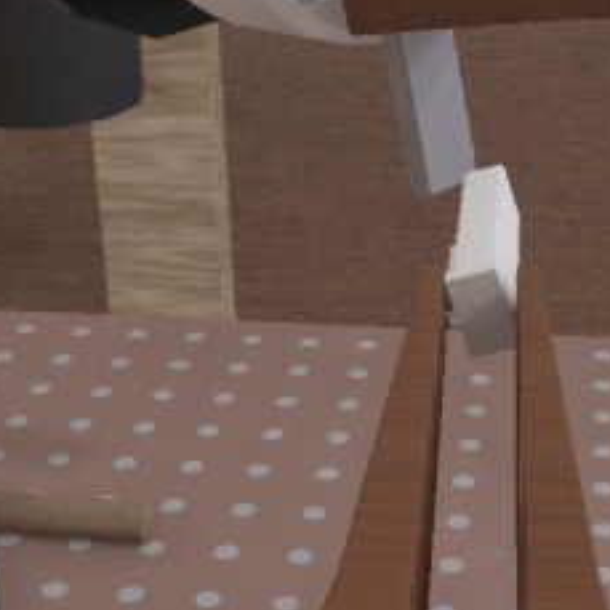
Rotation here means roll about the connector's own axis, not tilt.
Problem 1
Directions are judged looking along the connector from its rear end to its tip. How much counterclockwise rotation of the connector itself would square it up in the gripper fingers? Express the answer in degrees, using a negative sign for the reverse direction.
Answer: -17
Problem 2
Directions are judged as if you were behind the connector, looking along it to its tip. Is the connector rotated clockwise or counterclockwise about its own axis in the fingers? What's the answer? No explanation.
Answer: Counterclockwise
